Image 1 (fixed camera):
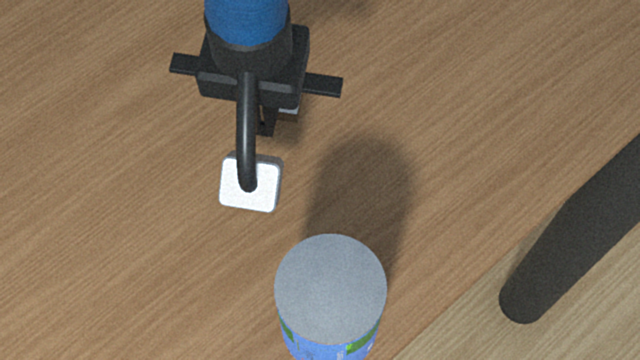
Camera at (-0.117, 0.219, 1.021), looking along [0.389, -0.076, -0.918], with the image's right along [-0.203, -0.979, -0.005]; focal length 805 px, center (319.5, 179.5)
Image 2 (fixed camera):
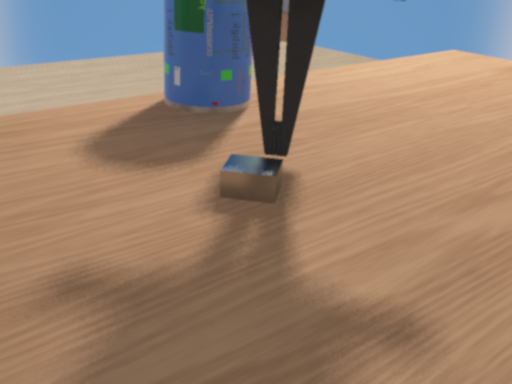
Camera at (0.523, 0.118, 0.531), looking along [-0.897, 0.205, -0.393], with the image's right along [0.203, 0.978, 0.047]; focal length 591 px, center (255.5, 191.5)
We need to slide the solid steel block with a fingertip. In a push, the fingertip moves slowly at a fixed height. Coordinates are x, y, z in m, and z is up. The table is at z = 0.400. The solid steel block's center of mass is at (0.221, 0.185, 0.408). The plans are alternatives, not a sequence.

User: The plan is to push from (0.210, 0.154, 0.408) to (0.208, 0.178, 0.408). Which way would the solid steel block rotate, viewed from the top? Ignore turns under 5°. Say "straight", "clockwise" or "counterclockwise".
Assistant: clockwise

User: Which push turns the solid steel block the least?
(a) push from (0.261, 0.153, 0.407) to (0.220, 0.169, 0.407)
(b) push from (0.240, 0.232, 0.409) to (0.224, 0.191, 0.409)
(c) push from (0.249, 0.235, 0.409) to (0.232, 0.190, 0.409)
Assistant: (b)

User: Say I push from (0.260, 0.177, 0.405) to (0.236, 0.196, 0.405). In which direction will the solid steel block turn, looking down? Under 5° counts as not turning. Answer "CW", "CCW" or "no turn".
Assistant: CCW

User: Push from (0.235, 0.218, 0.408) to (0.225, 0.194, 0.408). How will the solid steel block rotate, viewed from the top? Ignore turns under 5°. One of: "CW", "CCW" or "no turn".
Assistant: no turn

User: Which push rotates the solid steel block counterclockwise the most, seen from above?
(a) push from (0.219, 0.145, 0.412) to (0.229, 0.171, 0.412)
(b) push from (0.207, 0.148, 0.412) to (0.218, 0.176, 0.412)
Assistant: (a)

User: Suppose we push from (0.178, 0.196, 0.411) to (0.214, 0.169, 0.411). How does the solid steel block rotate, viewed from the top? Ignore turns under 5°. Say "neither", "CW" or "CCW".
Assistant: CCW
